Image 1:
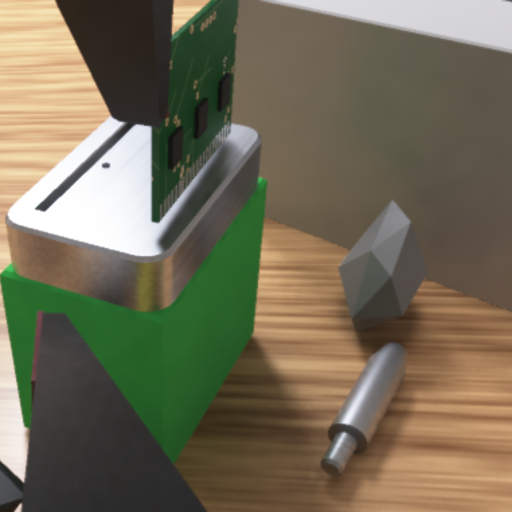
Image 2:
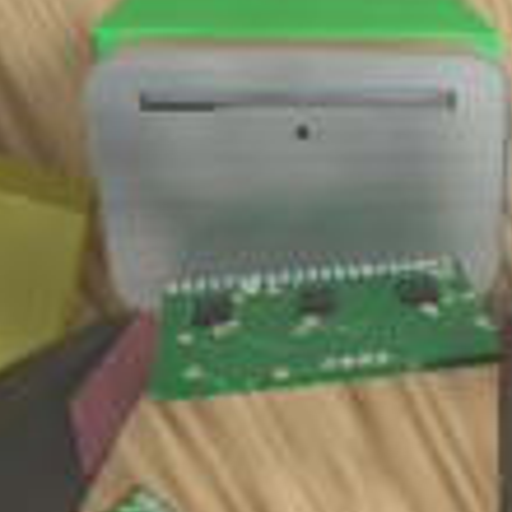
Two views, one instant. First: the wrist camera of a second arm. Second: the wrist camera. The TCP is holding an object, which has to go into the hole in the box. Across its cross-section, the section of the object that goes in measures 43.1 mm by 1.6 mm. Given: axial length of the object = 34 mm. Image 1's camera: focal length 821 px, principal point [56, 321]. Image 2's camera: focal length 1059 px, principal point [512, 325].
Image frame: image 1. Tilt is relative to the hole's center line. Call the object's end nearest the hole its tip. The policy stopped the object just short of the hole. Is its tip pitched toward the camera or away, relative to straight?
Its tip is pitched toward the camera.

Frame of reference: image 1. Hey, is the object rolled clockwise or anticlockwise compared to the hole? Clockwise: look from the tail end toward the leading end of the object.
anticlockwise

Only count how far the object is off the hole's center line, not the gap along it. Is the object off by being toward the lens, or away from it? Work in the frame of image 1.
Toward the lens, 11 mm.

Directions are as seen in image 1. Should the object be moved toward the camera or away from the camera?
away from the camera

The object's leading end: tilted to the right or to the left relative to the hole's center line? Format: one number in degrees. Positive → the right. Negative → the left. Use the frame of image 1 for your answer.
-0.6

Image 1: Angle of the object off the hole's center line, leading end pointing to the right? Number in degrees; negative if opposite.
-0.6

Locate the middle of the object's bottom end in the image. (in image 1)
[193, 174]

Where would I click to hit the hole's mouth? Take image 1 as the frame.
[89, 162]

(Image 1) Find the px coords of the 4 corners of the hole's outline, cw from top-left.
[35, 209], [128, 120], [136, 122], [44, 211]

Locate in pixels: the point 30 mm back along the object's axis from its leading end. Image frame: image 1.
[198, 36]

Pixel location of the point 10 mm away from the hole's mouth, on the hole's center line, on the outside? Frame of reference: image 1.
[86, 122]

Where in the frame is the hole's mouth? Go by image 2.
[300, 102]

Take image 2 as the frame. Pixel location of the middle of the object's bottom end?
[315, 274]

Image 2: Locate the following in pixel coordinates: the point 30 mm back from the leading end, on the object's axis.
[330, 361]

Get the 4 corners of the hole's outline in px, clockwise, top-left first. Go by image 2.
[138, 94], [454, 93], [454, 109], [139, 111]

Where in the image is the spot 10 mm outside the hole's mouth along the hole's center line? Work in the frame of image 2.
[301, 119]

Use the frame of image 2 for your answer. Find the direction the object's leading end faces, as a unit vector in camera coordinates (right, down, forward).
[-0.23, -0.41, 0.88]

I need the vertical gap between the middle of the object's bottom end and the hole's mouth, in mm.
2 mm

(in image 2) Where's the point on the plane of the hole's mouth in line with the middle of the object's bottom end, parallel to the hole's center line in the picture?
[315, 269]

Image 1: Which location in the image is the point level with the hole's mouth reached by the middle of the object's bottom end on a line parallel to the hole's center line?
[193, 182]
